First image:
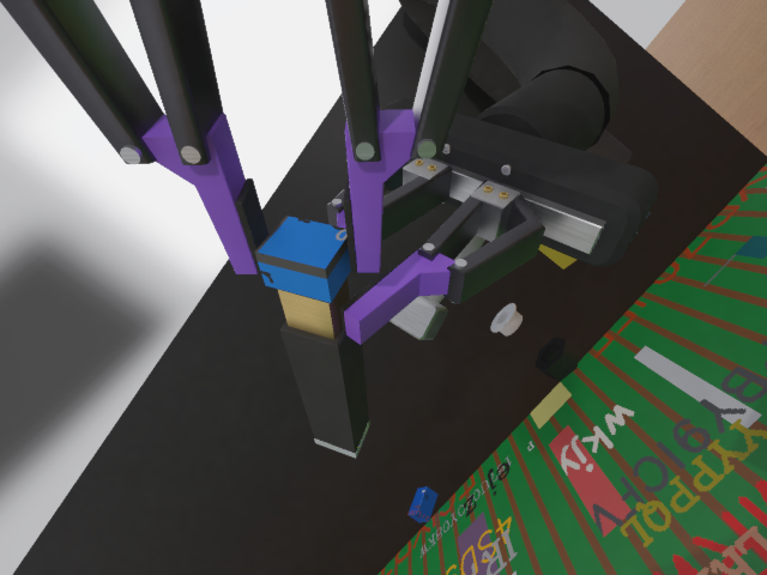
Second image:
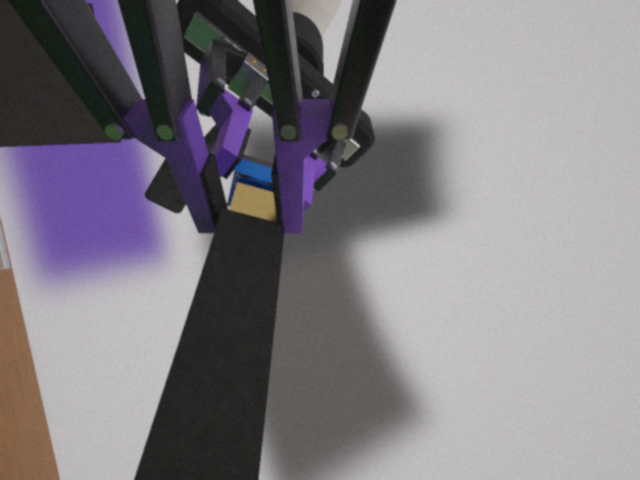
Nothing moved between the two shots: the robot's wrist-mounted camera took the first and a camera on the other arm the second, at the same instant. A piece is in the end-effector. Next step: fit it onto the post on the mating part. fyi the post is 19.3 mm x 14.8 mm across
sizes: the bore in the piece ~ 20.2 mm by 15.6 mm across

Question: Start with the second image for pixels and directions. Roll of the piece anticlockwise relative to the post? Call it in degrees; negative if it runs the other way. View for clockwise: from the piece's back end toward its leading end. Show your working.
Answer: Across its leading end, its midline runs from (230, 189) to (283, 204)
Matched to the post, that would run from (230, 189) to (283, 204)
So it's rolled about 0°
Final answer: 0
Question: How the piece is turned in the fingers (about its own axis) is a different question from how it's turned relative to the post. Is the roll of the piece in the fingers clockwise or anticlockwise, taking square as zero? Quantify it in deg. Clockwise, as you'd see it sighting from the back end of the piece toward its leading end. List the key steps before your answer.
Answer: Across its leading end, its midline runs from (230, 189) to (283, 204)
Square in the fingers, that would run from (233, 182) to (279, 210)
So it's rolled about 20° clockwise
Final answer: 20 deg clockwise
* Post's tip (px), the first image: (312, 281)
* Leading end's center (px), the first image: (311, 275)
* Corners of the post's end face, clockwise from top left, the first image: (298, 261), (346, 273), (328, 303), (277, 289)
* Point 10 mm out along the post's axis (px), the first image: (308, 260)
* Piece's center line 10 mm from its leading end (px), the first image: (306, 252)
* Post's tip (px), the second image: (256, 201)
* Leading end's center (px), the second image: (257, 197)
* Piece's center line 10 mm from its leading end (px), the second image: (260, 184)
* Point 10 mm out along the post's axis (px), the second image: (259, 188)
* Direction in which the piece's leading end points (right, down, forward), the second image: [0.00, 0.69, -0.72]
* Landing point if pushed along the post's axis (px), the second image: (256, 201)
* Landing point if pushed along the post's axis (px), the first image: (312, 281)
